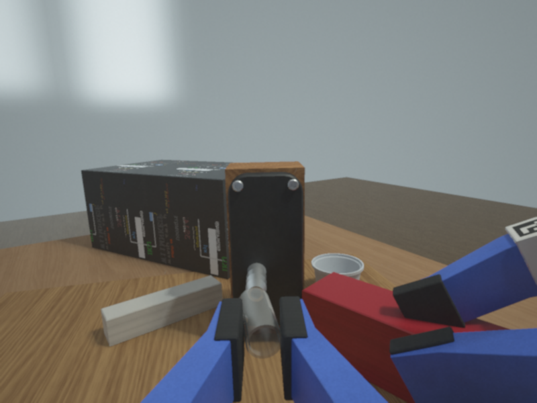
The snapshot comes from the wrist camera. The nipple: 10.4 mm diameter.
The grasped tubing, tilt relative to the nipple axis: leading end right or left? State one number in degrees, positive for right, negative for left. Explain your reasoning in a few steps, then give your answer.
Leading end at (253, 301)
20 mm back along its center line: (261, 328)
If it were straight, that would be at (252, 330)
The difference has a component of 8.5 px right
At about 2.75 px/mm, that's 8.5 / 2.75 = 3.1 mm
Its tail end leans asin(3.1 / 20) = 9° that way, so its leading end points left
Answer: -9
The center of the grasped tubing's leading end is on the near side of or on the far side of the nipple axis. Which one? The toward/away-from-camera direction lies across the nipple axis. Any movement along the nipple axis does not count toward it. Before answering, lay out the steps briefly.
Leading end at (253, 301), nipple at (255, 293)
Gap along the axis ≈ 18.2 mm
Pushed straight on, it lands at (254, 281)
Its miss has a component of 12.0 px to the near side
Scale that way ≈ 1.92 px/mm
Offset = 12.0 / 1.92 = 6.2 mm
Answer: near side
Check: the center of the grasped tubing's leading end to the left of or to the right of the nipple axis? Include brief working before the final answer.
Leading end at (253, 301), nipple at (255, 293)
Gap along the axis ≈ 18.2 mm
Pushed straight on, it lands at (254, 281)
Its miss has a component of 1.8 px left
Scale that way ≈ 2.1 px/mm
Offset = 1.8 / 2.1 = 0.9 mm
Answer: left
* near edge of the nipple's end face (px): (256, 286)
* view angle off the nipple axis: 28°
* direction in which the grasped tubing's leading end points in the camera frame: [-0.18, -0.21, 0.96]
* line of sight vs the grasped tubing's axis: 30°
